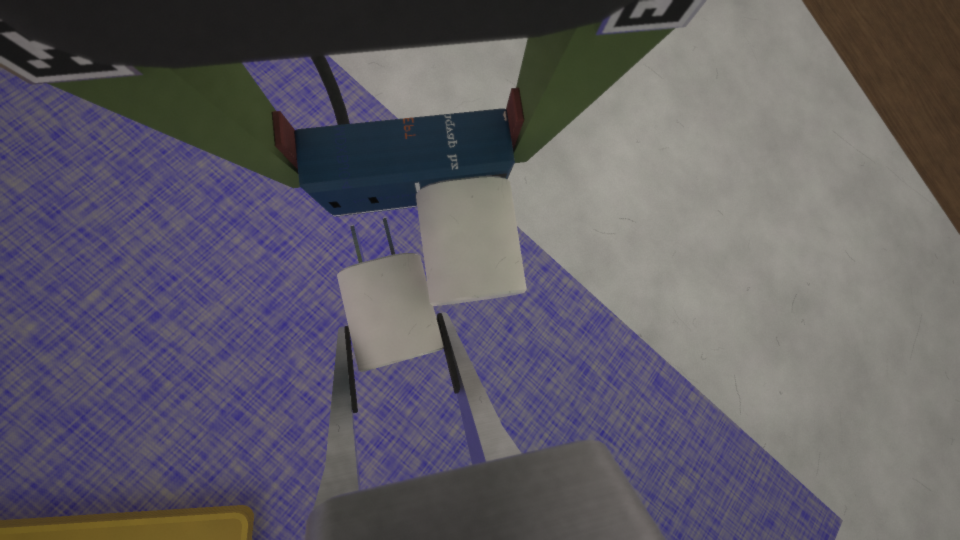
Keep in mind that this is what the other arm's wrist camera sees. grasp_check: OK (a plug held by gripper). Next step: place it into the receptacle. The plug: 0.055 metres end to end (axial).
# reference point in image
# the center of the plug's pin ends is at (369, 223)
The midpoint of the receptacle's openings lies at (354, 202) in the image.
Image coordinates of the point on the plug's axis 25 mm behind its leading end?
(384, 283)
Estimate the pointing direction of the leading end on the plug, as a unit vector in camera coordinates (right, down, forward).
[-0.26, -0.95, 0.15]
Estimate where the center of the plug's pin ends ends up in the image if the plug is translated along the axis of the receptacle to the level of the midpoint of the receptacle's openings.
(369, 220)
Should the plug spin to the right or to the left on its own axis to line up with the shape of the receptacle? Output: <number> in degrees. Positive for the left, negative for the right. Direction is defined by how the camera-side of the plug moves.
0
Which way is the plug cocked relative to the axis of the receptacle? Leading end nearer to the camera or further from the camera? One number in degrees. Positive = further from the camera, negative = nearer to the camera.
4
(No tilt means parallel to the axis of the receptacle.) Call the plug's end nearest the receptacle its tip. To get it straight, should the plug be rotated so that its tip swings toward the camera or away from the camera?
Toward the camera
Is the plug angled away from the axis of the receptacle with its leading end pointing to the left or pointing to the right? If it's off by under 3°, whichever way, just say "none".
left
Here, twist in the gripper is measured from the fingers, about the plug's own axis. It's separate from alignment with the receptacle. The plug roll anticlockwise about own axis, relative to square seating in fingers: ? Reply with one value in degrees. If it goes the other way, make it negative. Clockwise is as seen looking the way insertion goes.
11
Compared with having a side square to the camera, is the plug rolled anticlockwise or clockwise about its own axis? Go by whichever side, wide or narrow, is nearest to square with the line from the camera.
anticlockwise
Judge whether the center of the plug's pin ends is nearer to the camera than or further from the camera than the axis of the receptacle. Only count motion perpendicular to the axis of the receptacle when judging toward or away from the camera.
further
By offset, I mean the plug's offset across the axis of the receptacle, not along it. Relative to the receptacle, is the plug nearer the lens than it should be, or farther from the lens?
Farther
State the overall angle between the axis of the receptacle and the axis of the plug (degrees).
8
